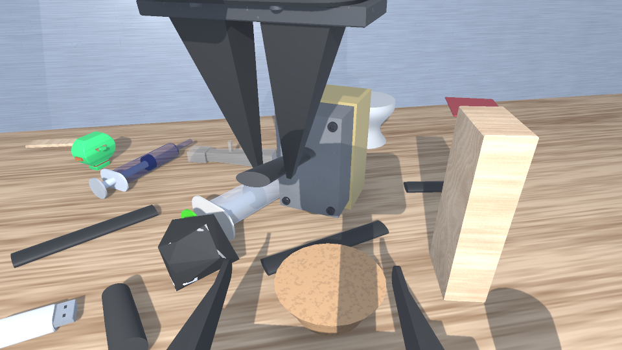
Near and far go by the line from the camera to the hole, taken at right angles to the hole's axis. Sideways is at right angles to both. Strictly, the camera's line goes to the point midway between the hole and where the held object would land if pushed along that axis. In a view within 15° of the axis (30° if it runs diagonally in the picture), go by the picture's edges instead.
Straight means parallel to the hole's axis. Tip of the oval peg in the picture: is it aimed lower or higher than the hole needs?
lower
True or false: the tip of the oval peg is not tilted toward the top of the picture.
True
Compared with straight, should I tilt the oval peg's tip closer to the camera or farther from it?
Closer to the camera.
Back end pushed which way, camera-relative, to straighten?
Away from the camera.
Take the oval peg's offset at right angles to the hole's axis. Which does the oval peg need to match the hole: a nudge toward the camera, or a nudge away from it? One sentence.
It needs a nudge away from the camera.
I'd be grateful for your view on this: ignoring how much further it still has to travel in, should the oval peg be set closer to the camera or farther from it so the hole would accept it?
farther
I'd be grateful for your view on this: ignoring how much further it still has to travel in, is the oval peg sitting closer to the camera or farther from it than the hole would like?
closer
